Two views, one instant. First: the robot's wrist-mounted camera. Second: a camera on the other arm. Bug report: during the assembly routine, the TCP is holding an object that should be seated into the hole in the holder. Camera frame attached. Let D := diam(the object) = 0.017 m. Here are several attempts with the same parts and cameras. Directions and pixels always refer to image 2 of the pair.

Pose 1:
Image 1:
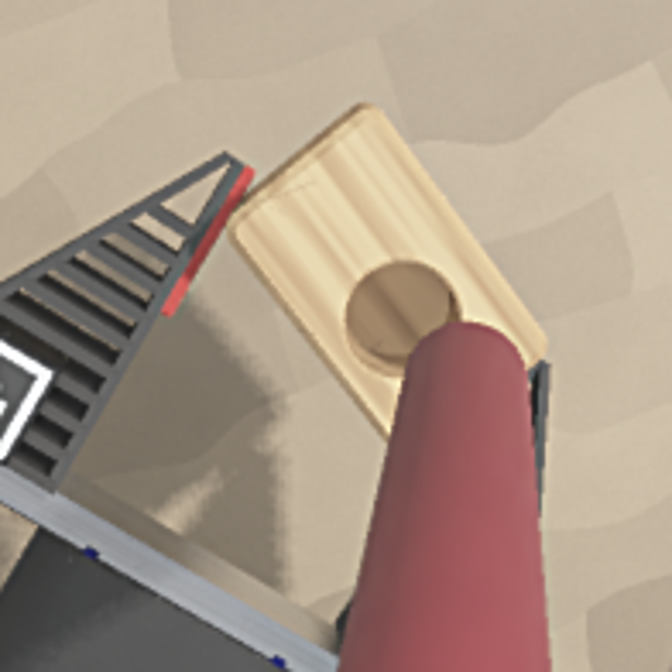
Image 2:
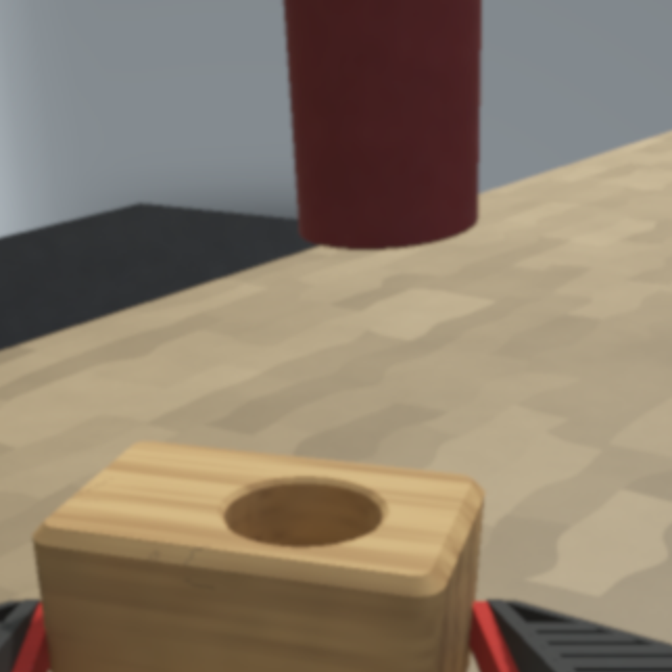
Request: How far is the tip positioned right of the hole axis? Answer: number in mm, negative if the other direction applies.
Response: 8.1

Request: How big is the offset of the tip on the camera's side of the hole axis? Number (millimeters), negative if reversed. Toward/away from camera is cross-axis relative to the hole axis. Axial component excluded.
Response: -1.4

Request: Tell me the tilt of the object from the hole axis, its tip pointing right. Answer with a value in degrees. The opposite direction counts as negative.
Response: 4

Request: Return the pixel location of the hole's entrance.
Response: x=302, y=509

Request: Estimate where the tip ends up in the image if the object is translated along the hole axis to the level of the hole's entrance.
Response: x=378, y=504

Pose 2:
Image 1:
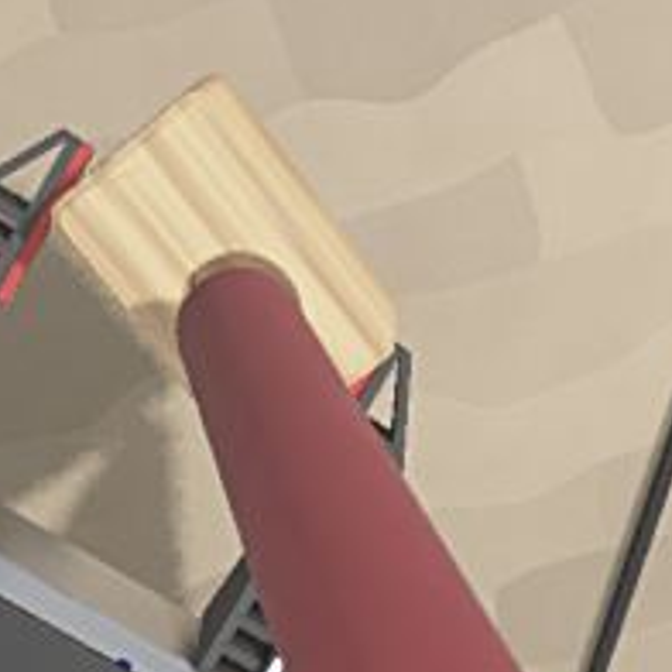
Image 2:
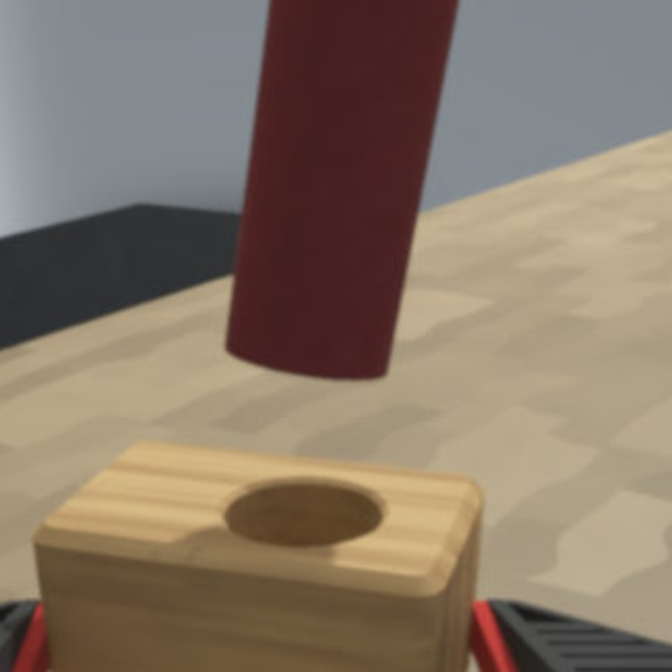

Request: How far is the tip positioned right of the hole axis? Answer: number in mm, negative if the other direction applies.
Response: 0.4

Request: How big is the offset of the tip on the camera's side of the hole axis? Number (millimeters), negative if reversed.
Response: -2.1

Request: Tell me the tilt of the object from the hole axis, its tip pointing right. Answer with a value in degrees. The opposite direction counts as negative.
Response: -9

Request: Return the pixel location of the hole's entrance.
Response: x=302, y=509

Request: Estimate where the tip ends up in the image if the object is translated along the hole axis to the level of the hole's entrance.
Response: x=306, y=501

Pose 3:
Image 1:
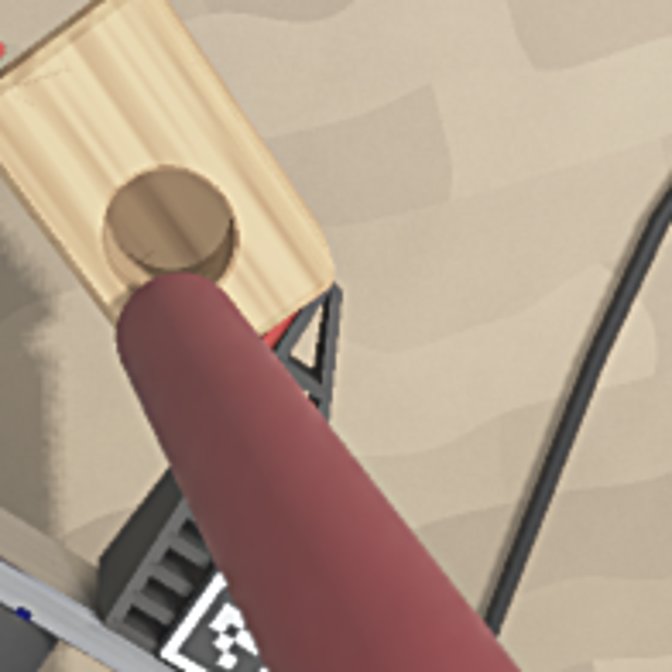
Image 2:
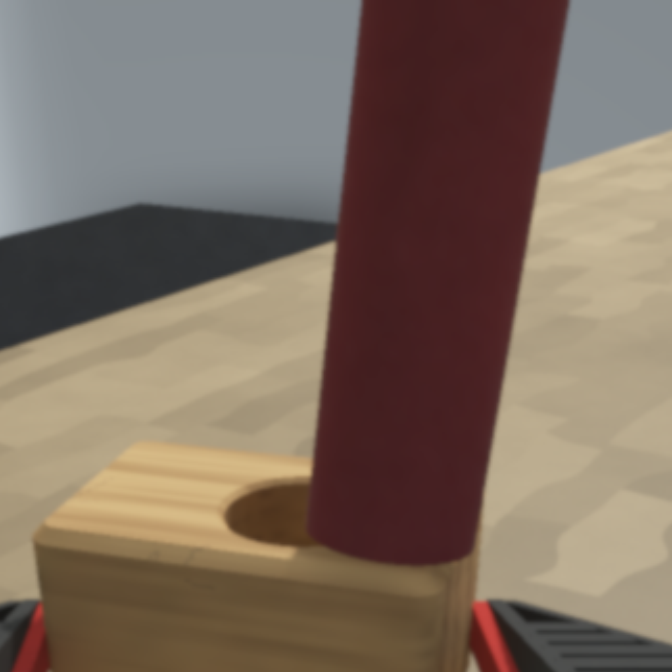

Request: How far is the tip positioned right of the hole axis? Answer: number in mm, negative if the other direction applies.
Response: 9.0

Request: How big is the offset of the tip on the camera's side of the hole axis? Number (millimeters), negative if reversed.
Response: 8.9

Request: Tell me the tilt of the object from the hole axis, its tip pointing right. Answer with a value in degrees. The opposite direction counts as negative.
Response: -6

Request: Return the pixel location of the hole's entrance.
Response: x=302, y=509

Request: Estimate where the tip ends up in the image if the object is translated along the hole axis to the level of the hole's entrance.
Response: x=389, y=546

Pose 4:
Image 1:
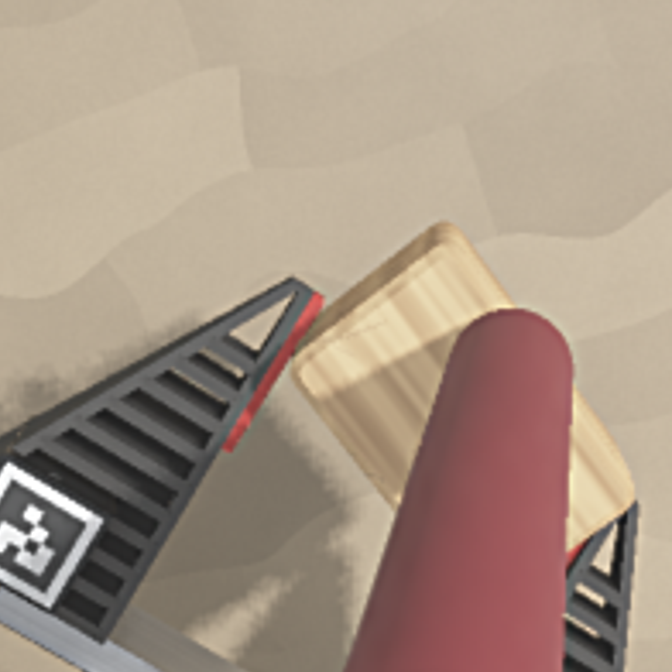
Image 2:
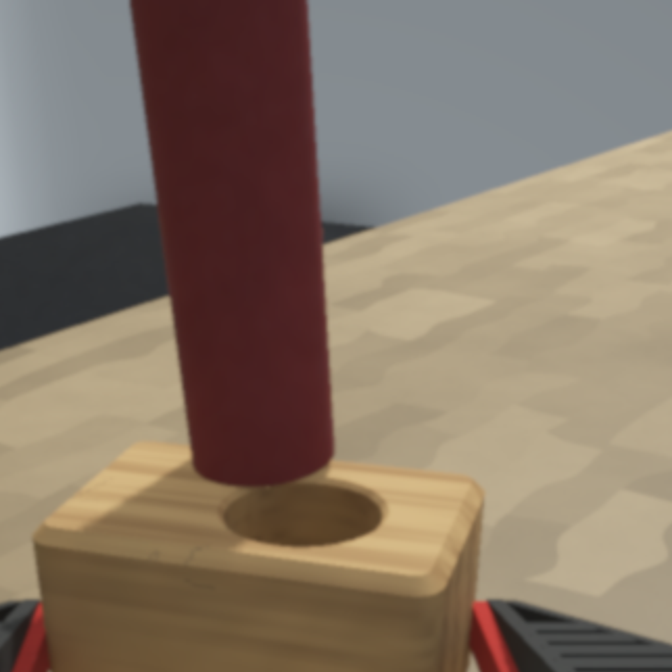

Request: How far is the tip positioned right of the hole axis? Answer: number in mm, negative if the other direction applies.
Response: -4.4

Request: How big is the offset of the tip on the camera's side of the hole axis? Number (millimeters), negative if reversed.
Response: -13.7

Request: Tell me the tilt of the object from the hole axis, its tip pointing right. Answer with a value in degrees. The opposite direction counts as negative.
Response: 4

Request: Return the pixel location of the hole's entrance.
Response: x=302, y=509

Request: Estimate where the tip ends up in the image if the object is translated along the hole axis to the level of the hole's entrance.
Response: x=263, y=462

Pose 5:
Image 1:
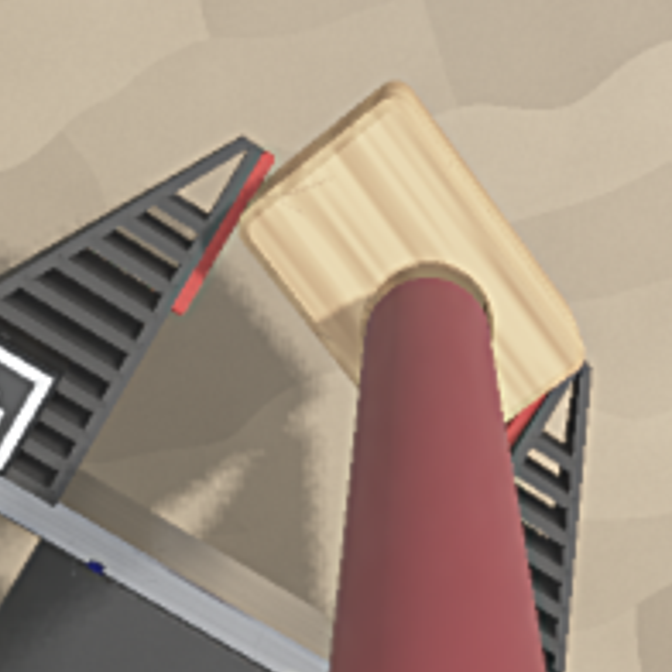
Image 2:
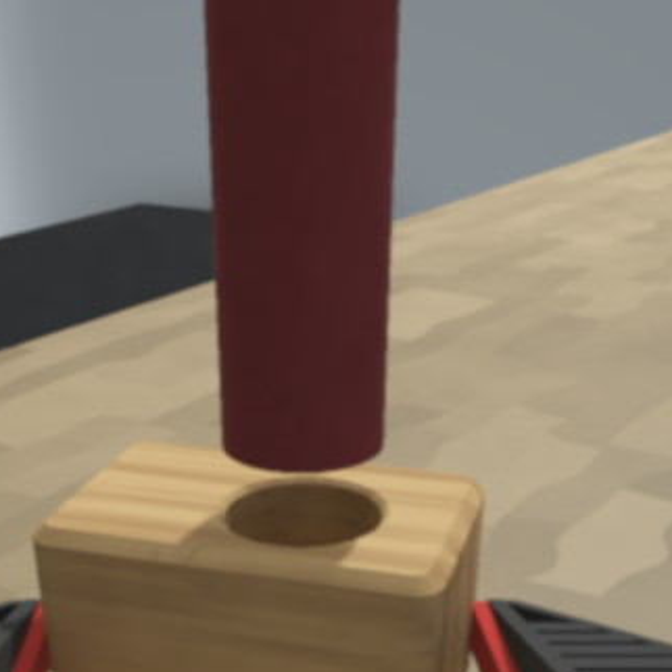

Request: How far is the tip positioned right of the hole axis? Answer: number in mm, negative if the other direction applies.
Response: 0.0

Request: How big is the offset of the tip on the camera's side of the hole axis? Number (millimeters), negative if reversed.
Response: 0.0

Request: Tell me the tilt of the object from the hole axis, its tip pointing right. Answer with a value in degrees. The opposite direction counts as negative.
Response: 0

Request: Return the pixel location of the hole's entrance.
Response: x=302, y=509

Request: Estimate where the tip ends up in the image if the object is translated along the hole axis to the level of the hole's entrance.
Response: x=302, y=509

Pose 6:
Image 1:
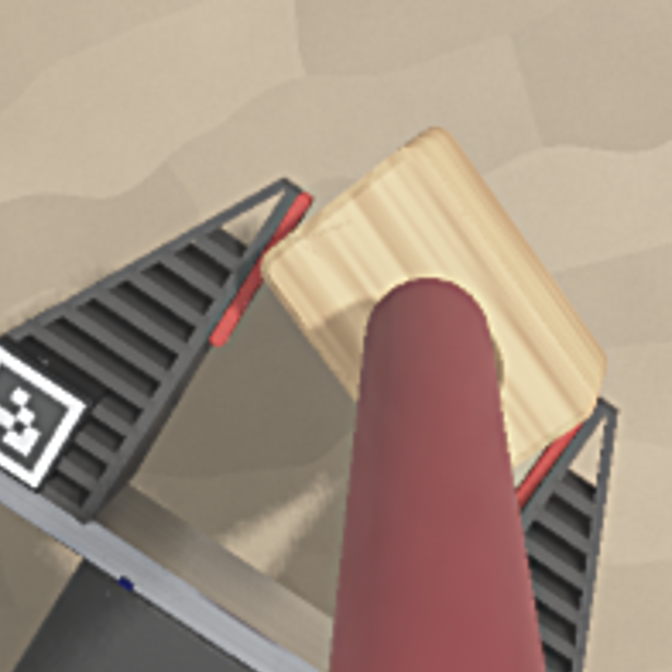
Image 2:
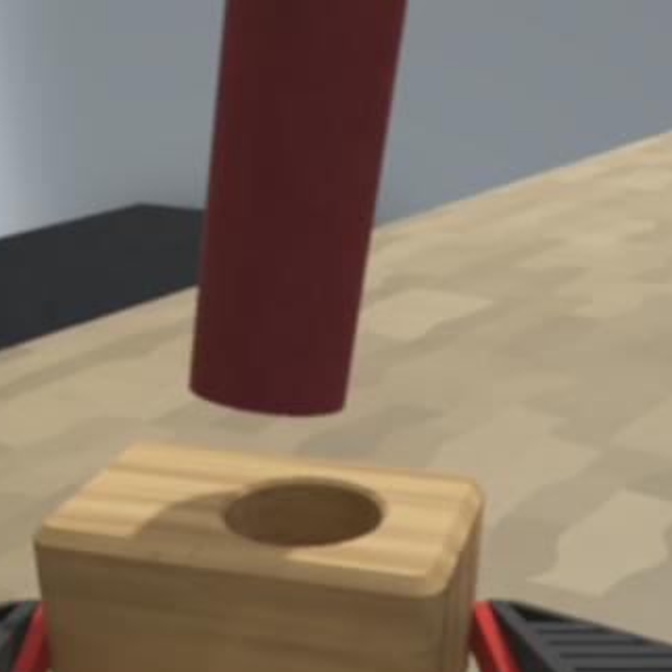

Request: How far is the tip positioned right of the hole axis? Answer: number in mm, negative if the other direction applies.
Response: -3.7

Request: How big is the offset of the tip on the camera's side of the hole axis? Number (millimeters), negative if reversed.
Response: -5.6

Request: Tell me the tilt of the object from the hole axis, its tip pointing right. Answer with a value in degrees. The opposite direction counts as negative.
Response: -8

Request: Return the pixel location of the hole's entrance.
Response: x=302, y=509

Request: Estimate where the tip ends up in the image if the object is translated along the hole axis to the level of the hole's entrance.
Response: x=268, y=489
